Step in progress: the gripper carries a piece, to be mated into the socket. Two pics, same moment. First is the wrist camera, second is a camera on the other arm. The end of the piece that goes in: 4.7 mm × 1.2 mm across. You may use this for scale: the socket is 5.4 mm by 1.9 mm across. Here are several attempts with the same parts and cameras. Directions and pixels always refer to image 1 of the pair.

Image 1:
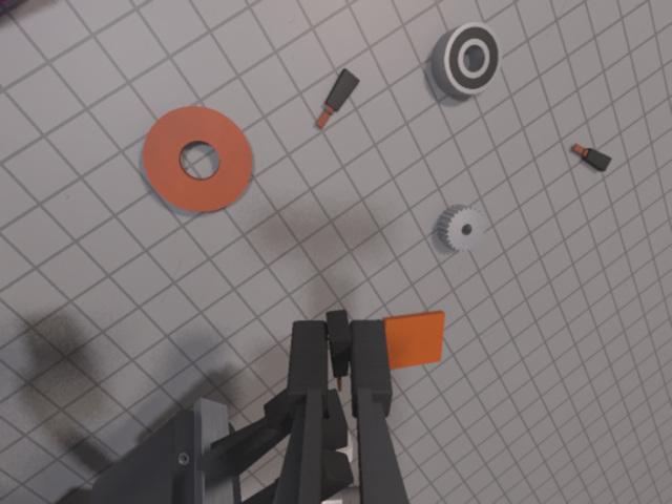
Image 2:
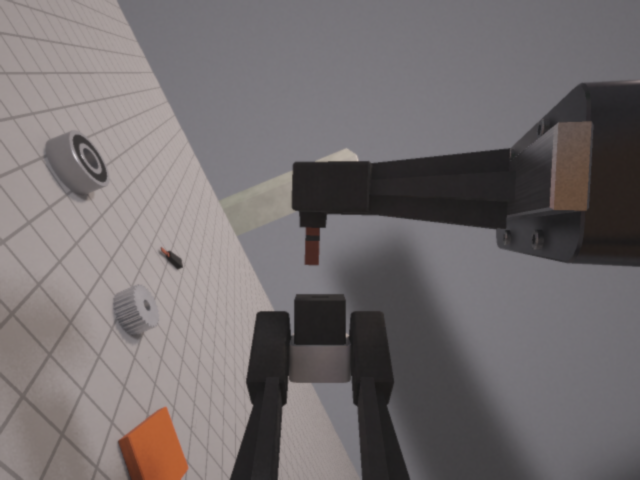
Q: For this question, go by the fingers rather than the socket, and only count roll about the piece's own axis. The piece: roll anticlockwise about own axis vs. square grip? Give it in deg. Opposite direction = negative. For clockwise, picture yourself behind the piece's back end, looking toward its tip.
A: 8

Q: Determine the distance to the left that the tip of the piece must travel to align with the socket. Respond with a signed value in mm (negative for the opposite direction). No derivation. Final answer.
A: 5.0

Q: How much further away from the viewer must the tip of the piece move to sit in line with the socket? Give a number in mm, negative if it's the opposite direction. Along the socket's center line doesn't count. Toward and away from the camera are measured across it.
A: -3.9

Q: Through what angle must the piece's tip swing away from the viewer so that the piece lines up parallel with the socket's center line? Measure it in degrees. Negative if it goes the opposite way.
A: -2

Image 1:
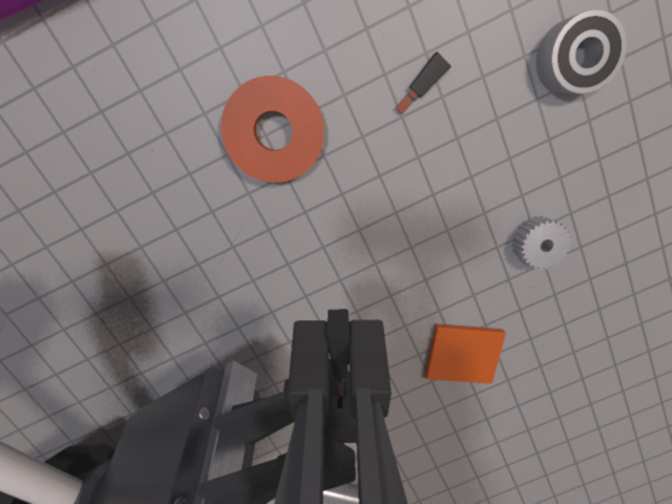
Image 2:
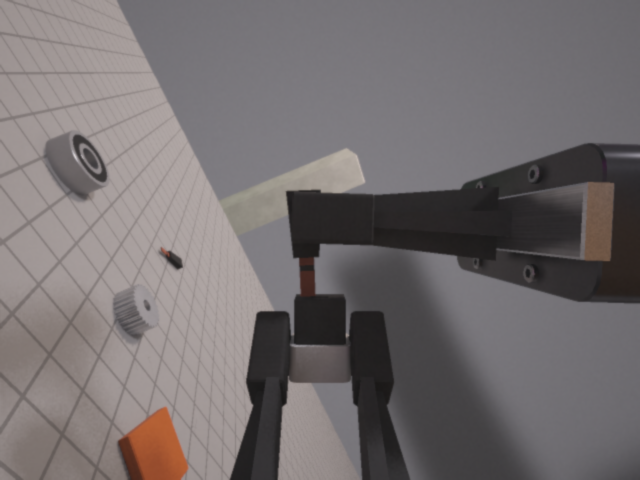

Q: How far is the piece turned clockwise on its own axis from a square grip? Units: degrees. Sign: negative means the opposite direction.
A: 0

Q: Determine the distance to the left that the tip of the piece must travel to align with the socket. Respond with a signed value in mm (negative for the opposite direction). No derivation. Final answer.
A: 0.4

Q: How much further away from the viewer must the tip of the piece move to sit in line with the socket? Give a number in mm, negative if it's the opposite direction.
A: -3.7

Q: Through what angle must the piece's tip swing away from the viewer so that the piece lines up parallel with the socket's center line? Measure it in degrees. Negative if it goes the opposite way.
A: 2
